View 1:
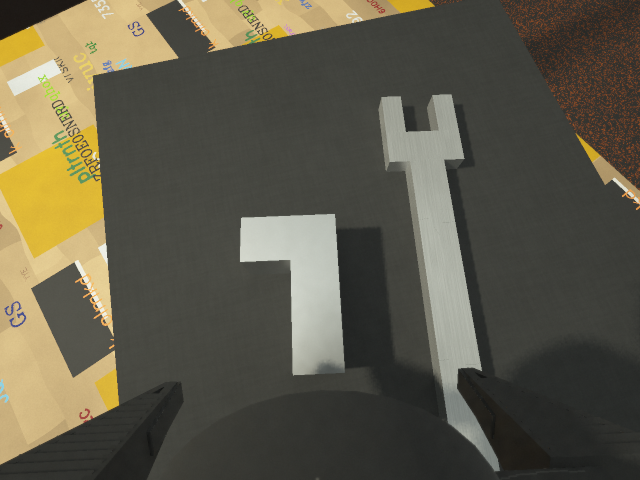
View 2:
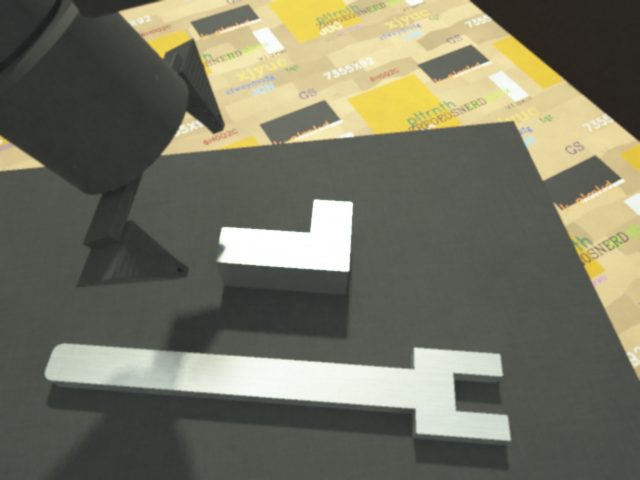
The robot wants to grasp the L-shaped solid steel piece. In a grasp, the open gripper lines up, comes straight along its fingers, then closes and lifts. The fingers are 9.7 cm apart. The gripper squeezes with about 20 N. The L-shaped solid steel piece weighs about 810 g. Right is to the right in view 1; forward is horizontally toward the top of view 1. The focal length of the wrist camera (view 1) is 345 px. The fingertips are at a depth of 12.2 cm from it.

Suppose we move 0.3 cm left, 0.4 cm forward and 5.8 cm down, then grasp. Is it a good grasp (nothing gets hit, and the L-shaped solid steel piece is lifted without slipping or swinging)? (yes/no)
no
